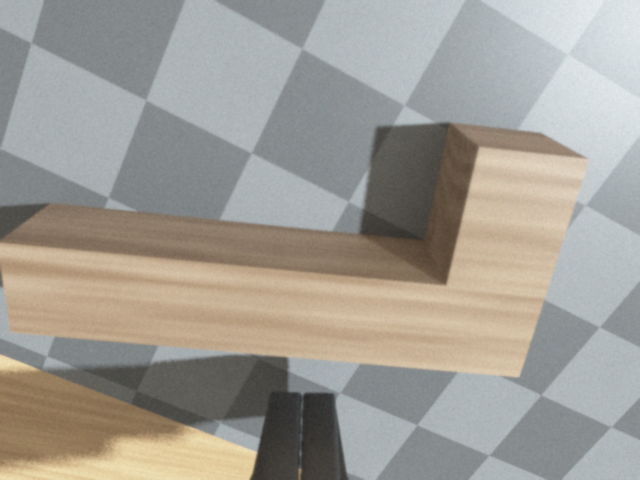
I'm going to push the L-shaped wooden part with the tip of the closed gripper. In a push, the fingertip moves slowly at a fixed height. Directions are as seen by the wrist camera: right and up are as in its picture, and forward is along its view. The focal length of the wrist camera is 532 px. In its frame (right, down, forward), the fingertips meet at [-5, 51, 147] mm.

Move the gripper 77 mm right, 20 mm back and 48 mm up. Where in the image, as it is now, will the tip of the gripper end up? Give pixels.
[621, 251]

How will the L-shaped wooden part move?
It slides, and turns counterclockwise by about 25° (seen from above).

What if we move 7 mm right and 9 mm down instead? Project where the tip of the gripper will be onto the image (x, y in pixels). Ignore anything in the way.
[325, 455]

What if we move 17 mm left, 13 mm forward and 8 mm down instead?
[245, 435]

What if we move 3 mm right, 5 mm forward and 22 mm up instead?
[310, 342]

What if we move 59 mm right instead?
[512, 423]
